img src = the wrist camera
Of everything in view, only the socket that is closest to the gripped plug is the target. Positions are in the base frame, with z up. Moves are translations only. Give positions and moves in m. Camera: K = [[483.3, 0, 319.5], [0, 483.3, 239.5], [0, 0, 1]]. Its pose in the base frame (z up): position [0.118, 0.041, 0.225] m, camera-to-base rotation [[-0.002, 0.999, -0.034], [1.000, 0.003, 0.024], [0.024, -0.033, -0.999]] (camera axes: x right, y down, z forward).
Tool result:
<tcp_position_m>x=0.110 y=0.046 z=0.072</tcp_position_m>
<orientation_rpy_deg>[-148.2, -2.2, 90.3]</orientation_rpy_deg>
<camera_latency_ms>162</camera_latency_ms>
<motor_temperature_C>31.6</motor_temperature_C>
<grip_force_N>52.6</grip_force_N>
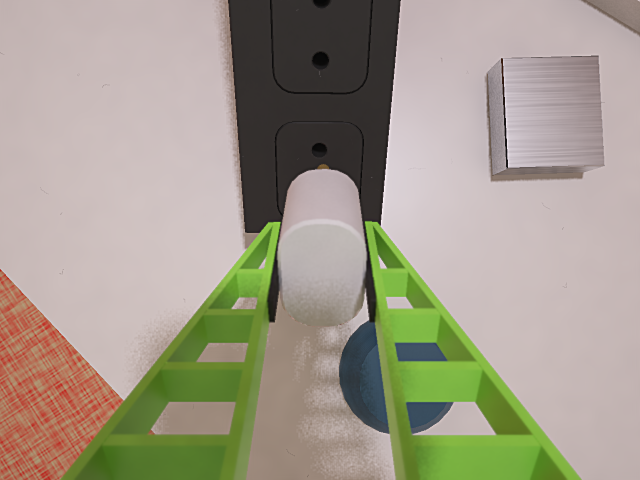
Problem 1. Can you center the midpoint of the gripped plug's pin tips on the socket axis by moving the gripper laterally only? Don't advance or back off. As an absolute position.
x=0.108 y=0.045 z=0.074
